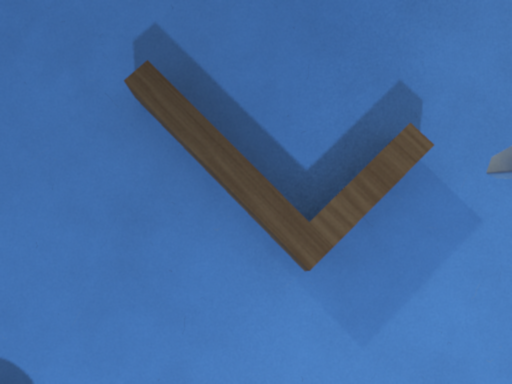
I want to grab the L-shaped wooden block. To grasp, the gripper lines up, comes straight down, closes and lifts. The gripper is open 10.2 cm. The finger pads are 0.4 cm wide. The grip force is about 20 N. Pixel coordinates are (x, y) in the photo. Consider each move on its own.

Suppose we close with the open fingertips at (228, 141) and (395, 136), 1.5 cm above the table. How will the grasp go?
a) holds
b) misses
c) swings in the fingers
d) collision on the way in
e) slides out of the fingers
d

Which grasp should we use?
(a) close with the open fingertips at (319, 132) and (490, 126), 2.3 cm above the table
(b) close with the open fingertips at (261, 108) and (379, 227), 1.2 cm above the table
(b)

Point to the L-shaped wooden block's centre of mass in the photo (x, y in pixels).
(275, 173)
